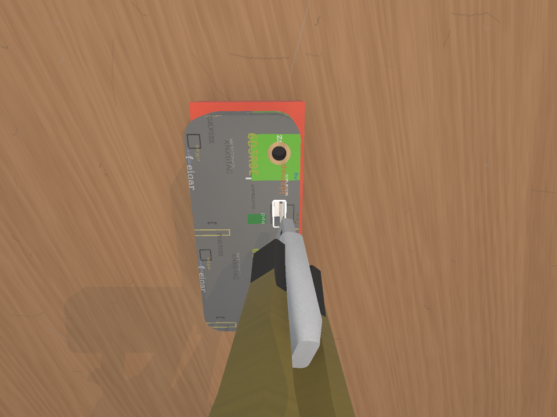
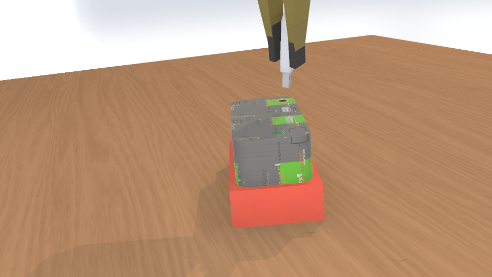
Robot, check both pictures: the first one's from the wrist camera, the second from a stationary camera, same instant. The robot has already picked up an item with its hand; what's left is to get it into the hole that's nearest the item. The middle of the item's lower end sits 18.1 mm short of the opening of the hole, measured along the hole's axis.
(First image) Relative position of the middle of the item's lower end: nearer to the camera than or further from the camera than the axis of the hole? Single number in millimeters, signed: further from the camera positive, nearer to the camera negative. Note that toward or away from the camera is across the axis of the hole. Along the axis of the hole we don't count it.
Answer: -0.2
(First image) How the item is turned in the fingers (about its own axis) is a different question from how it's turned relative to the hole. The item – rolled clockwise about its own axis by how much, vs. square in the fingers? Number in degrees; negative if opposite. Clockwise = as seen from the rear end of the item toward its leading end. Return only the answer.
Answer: -30.2
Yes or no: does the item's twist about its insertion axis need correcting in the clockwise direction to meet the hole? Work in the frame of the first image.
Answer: No
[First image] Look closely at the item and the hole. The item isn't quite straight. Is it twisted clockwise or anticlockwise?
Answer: clockwise
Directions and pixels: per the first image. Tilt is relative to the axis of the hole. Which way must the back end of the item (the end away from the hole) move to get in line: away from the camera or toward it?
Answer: Toward it
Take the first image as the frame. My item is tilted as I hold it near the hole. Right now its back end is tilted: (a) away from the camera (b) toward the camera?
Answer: a
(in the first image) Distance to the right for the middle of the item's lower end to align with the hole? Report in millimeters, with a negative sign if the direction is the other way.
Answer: -1.5
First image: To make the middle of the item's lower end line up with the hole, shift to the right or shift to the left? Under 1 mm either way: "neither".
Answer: Left
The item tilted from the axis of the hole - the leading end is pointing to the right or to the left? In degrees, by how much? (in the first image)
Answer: Left, 3.3 degrees
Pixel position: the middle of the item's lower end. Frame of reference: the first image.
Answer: [283, 230]
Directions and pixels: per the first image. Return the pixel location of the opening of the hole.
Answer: [279, 214]
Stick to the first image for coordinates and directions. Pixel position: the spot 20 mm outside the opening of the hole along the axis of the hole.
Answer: [280, 232]
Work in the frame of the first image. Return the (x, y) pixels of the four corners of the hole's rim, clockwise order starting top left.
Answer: [273, 201], [284, 201], [284, 226], [274, 226]
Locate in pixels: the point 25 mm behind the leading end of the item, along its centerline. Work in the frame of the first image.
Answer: [290, 275]
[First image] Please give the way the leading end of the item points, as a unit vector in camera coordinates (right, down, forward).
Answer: [-0.08, -0.55, 0.83]
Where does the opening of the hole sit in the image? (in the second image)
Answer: [286, 109]
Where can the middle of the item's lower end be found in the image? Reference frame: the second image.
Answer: [286, 84]
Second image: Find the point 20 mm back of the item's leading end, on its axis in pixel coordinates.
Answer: [287, 57]
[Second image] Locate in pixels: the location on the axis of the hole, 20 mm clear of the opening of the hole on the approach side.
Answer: [284, 82]
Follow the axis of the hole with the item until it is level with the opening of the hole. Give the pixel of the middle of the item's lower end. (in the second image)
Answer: [288, 109]
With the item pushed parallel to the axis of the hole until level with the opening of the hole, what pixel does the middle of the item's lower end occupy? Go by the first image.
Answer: [282, 213]
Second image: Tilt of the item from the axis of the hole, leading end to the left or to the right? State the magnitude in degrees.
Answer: Left, 5.0 degrees
